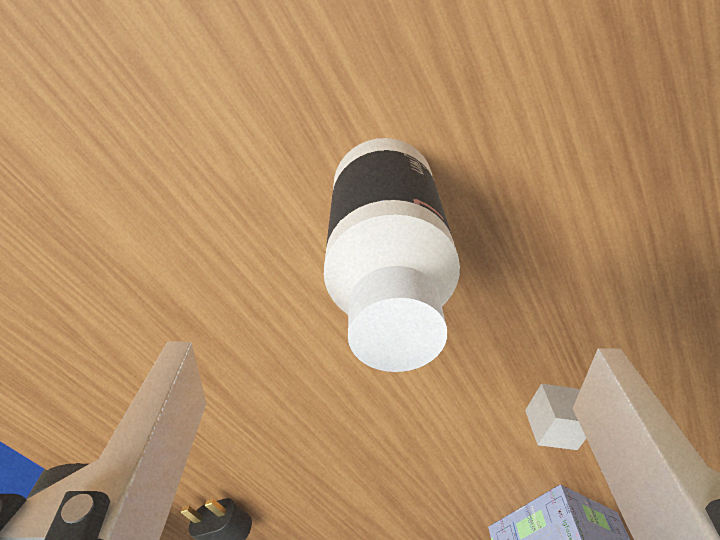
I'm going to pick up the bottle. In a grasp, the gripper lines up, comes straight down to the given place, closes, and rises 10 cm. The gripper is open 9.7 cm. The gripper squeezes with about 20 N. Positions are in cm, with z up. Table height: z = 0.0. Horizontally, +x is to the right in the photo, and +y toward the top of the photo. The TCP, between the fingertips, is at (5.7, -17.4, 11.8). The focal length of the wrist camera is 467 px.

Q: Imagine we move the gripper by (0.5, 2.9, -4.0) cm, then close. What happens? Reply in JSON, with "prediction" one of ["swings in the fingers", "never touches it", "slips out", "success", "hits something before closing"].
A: {"prediction": "never touches it"}

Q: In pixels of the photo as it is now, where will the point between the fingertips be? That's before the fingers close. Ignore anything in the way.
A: (408, 203)

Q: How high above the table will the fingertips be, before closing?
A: 7.9 cm

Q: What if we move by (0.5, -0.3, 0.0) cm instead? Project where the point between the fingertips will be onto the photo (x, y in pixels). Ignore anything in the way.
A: (411, 385)

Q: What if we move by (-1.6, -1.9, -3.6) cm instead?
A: (337, 336)
